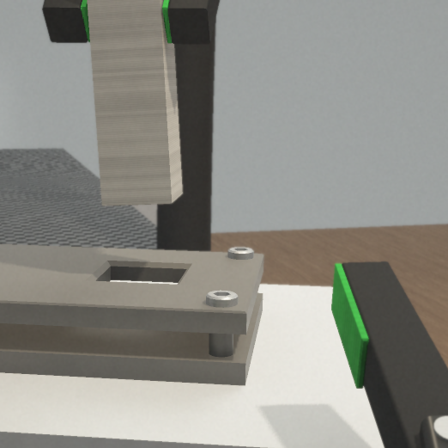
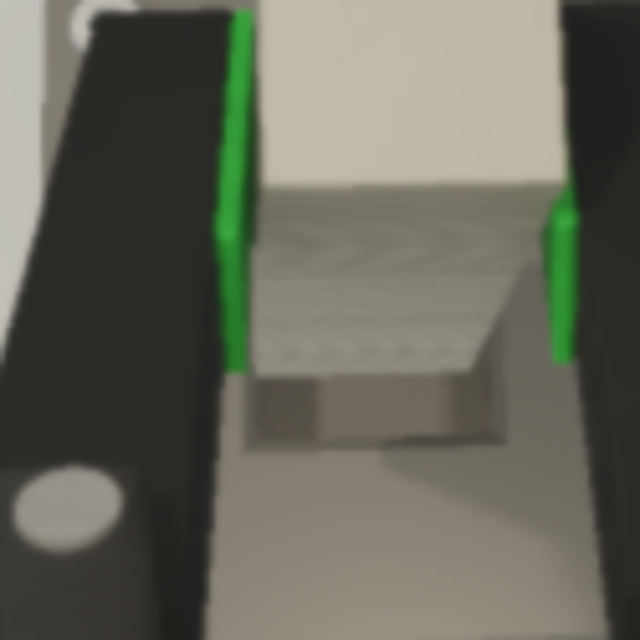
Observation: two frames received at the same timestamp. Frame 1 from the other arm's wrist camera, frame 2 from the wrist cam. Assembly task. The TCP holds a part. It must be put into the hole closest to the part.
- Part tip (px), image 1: (143, 200)
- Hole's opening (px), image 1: (141, 271)
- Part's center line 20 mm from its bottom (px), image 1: (137, 111)
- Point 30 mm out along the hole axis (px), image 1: (140, 142)
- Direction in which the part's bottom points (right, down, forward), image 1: [0.05, 0.98, 0.17]
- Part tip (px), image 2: (359, 269)
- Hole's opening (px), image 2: (372, 317)
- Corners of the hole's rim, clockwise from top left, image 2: (255, 207), (485, 200), (493, 431), (256, 439)
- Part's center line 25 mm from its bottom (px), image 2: (377, 192)
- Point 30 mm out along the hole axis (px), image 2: (366, 236)
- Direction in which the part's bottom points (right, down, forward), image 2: [-0.11, 0.34, 0.94]
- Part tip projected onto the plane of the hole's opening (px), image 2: (363, 312)
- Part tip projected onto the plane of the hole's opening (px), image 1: (143, 272)
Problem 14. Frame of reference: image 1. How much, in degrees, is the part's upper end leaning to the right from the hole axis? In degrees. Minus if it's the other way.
-4
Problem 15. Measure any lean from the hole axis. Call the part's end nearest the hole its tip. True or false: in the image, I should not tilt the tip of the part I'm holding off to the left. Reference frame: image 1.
False
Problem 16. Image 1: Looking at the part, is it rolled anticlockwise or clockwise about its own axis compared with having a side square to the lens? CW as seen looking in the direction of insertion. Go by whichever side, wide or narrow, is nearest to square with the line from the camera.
Clockwise
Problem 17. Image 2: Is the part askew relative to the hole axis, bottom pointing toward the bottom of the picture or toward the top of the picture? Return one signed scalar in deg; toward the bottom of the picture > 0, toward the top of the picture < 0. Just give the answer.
0
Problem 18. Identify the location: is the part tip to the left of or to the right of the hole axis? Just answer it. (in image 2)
Left
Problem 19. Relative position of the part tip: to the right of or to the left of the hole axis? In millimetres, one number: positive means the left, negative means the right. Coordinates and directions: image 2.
0.7
